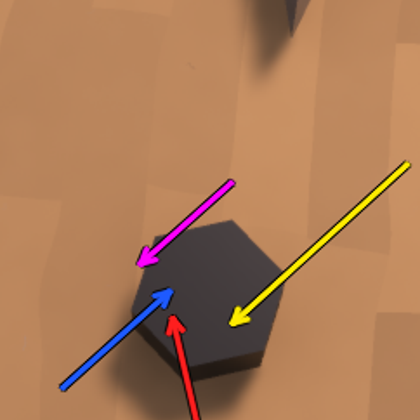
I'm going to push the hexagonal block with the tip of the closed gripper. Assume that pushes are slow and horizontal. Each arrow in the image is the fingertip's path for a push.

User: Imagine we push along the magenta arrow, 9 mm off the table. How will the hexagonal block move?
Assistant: It slides, and turns counterclockwise by about 25° (seen from above).
